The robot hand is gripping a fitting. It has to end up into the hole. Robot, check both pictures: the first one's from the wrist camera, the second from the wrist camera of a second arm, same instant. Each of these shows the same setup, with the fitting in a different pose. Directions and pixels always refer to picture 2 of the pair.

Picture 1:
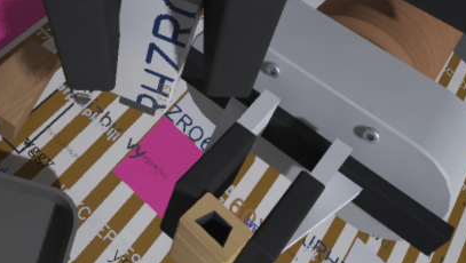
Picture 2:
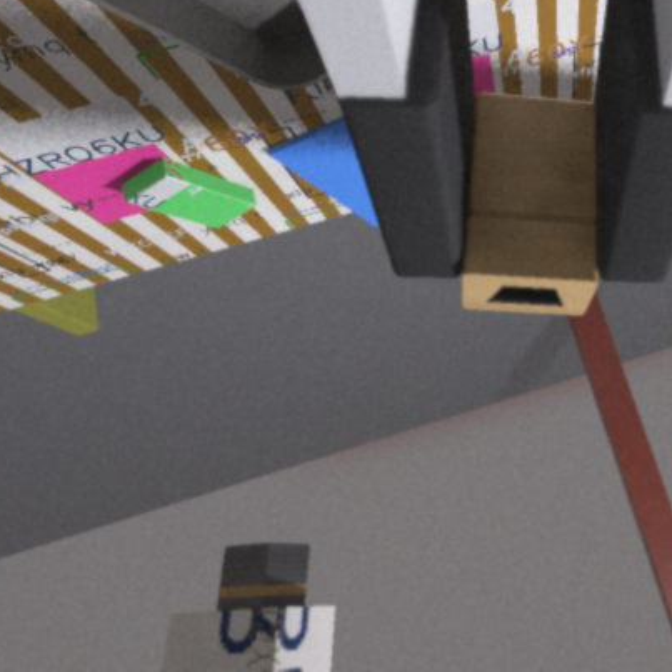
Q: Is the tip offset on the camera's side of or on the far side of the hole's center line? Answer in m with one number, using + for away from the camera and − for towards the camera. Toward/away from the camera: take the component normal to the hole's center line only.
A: 0.0056
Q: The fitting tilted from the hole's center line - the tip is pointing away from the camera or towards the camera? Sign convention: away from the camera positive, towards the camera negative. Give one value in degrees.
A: 3
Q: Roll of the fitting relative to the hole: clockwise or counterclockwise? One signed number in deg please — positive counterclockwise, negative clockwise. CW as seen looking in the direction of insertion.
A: 26
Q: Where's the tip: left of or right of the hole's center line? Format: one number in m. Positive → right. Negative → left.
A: -0.0249
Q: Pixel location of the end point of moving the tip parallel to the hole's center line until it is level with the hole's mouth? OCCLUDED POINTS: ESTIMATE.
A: (303, 293)

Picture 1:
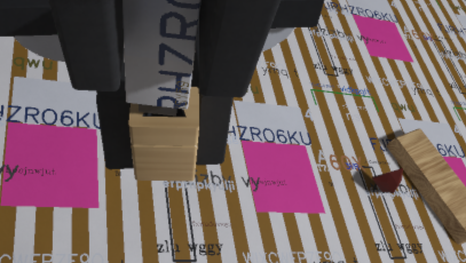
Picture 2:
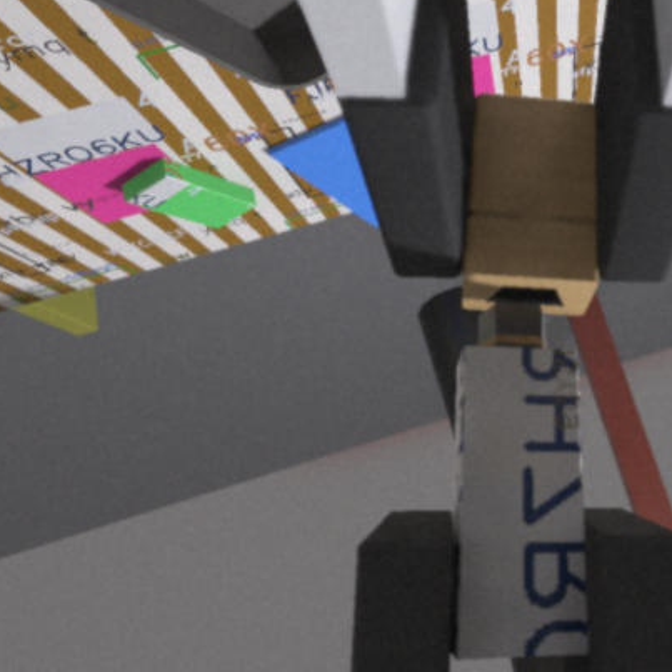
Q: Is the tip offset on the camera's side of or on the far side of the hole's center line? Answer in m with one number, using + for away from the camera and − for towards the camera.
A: 0.0009
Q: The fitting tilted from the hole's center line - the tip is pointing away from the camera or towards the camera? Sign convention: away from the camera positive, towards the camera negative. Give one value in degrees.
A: 0
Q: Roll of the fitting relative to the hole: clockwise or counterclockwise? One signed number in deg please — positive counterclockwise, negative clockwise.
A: -5
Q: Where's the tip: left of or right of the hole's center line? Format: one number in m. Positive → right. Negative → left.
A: -0.0013
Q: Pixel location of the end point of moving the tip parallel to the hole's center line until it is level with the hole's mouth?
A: (515, 298)

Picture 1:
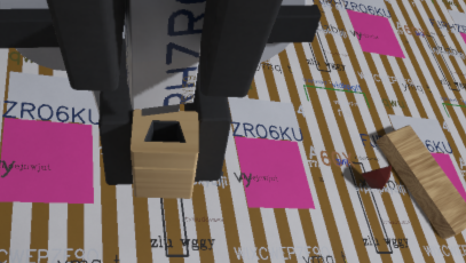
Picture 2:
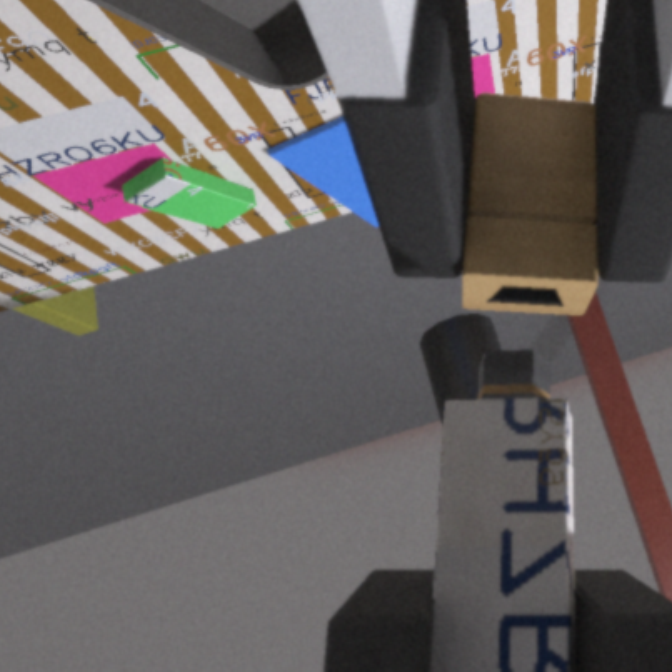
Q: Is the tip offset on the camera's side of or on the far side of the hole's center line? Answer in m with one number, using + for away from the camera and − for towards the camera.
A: -0.0016
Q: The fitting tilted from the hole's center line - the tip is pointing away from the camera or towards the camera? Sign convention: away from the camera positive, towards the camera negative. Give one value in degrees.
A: 2
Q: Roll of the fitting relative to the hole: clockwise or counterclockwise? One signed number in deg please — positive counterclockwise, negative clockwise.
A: 12
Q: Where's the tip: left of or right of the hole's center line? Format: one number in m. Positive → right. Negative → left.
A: -0.0015
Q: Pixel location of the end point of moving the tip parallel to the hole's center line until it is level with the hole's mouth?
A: (514, 290)
